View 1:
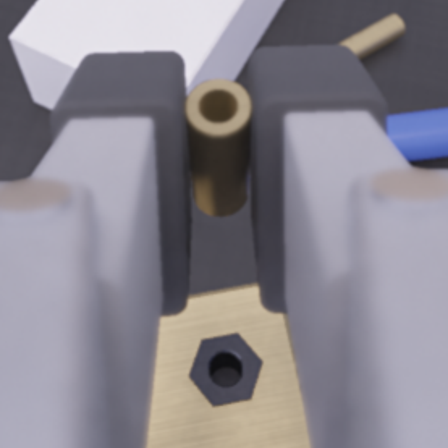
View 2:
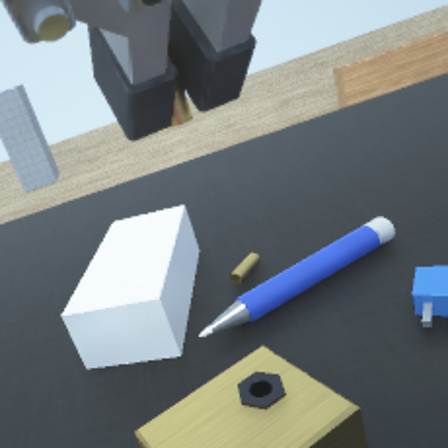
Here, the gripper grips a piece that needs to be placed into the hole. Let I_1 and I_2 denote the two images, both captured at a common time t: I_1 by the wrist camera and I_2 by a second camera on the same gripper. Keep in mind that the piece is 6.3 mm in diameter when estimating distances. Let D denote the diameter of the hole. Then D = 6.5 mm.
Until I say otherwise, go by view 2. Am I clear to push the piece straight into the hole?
Yes. It's lined up and straight, so push it straight in.
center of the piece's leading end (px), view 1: (220, 190)
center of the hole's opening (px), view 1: (225, 368)
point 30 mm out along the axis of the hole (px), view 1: (224, 323)
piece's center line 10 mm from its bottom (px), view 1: (219, 148)
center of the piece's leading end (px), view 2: (179, 122)
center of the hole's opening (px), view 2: (260, 388)
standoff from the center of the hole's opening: 81.0 mm
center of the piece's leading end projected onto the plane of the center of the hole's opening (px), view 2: (260, 388)
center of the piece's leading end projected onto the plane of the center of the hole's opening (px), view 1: (225, 368)
